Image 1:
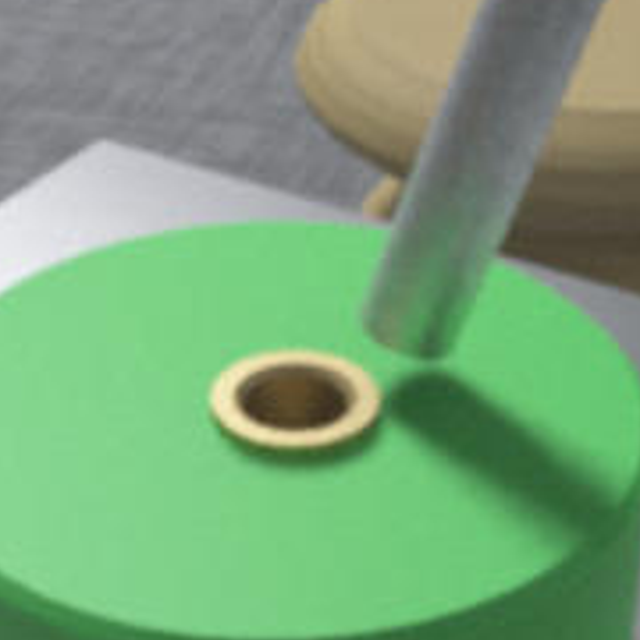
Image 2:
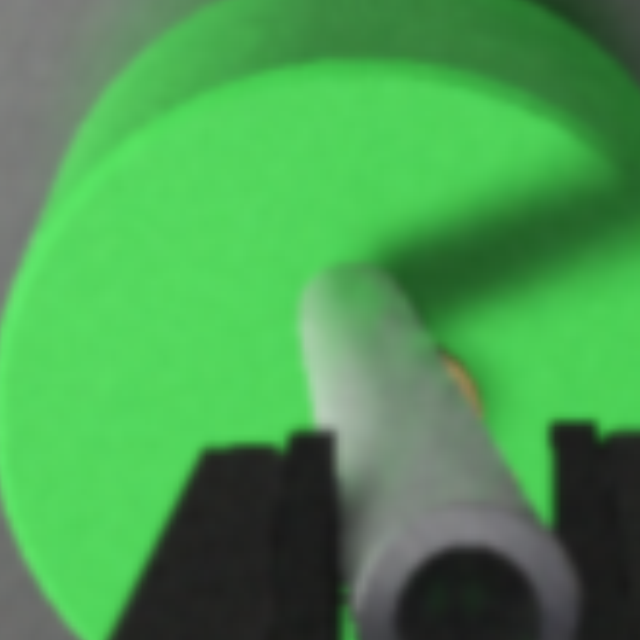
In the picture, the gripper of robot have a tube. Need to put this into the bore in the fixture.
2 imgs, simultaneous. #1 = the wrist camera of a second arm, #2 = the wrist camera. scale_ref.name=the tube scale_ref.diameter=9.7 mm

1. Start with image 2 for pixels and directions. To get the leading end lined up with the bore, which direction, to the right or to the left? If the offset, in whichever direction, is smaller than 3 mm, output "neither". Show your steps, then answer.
Leading end at (352, 315), bore at (398, 421)
Gap along the axis ≈ 3.0 mm
Pushed straight in, it lands at (353, 302)
Its miss has a component of 50.8 px to the left
Scale that way ≈ 10.95 px/mm
Offset = 50.8 / 10.95 = 4.6 mm
Answer: right

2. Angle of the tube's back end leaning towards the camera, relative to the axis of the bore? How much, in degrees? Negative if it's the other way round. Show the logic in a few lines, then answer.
Leading end at (352, 315)
50 mm back along its center line: (379, 386)
If it were straight, that would be at (333, 595)
The difference has a component of 195.1 px nearer to the camera
At about 13.05 px/mm, that's 195.1 / 13.05 = 15.0 mm
Its back end leans asin(15.0 / 50) = 17° that way, so its leading end points further from the camera
Answer: 17

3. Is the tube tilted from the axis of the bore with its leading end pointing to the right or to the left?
left

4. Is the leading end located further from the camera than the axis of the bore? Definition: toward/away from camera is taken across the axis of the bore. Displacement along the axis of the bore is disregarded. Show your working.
Image 2: leading end at (352, 315), bore at (398, 421)
Image 1: leading end at (406, 329), bore at (295, 396)
Let g be the gap along the axis, d the offset away from image 2's camera, and s the offset to the right in image 2
s ≈ -4.6 mm
In image 2 it looks -9.2 mm out along the axis: 0.43 g + 0.9 d + 0.02 s = -9.2
In image 1 it looks 6.2 mm out along the axis: 0.83 g - 0.1 d - 0.55 s = 6.2
Solving: g = 3.0 mm, d = -11.6 mm
Answer: no
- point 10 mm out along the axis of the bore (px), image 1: (294, 303)
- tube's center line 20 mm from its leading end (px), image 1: (482, 145)
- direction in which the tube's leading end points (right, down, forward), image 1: [-0.28, 0.79, 0.54]
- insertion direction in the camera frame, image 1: [0.02, 0.83, 0.56]
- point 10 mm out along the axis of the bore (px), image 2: (397, 470)
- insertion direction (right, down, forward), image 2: [0.01, -0.21, 0.98]
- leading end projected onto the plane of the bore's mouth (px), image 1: (405, 356)

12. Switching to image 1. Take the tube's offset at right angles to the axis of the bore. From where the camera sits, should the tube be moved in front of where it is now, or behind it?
in front

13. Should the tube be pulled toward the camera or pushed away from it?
pulled
